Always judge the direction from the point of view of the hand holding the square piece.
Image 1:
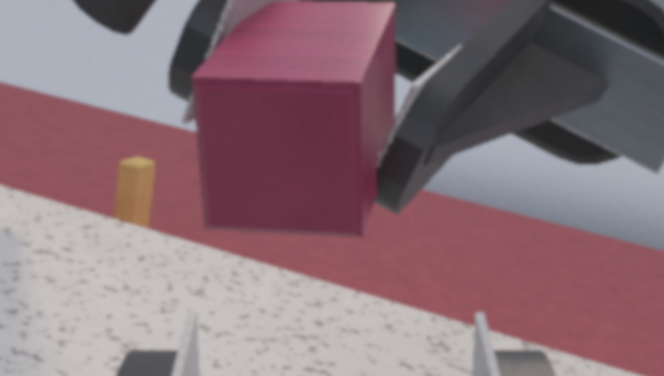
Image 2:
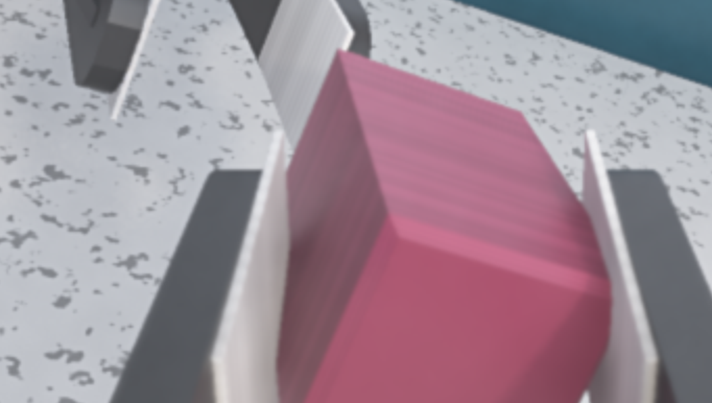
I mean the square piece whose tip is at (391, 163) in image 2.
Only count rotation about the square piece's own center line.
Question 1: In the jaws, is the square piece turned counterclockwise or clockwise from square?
clockwise

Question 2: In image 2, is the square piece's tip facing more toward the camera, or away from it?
away
